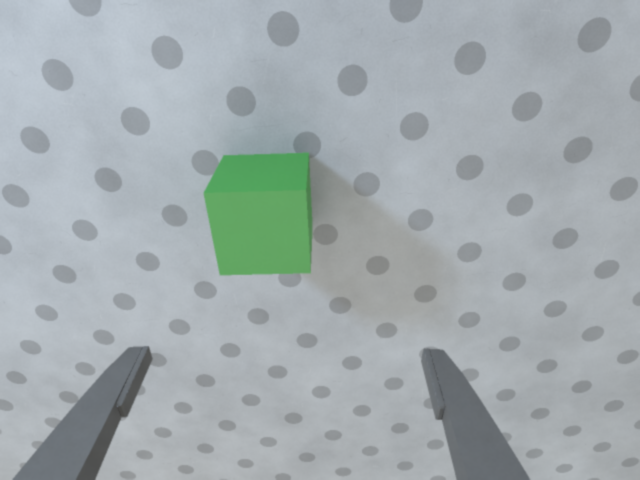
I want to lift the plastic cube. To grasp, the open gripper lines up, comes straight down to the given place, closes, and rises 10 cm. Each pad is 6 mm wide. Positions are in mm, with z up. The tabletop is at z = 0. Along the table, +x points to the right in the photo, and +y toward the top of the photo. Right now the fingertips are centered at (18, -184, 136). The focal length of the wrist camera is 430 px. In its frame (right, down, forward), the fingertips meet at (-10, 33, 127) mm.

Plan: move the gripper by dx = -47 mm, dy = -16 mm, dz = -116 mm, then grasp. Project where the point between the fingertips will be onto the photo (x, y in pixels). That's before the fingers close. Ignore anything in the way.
(217, 212)

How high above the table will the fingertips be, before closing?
21 mm

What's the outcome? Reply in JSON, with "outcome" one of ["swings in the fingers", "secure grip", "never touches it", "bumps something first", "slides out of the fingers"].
{"outcome": "bumps something first"}
